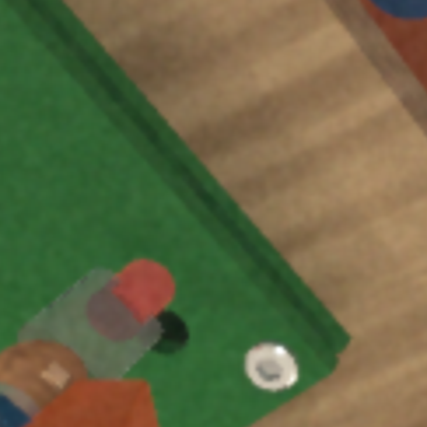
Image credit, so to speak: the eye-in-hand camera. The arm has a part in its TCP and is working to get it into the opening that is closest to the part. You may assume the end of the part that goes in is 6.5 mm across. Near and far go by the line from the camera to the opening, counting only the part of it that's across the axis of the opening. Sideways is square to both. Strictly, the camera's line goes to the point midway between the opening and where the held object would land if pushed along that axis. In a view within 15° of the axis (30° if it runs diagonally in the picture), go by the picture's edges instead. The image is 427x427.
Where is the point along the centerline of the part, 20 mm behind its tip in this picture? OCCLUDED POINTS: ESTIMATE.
(74, 352)

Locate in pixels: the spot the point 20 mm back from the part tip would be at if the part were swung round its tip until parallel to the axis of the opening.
(79, 352)

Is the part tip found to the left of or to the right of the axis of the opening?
left

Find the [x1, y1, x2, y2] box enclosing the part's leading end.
[124, 258, 175, 306]

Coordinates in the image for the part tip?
(149, 282)

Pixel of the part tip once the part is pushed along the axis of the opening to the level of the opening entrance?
(160, 272)

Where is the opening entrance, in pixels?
(161, 331)

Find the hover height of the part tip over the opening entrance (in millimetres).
3.5 mm

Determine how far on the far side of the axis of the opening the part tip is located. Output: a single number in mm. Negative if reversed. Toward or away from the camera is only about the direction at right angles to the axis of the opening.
-6.8
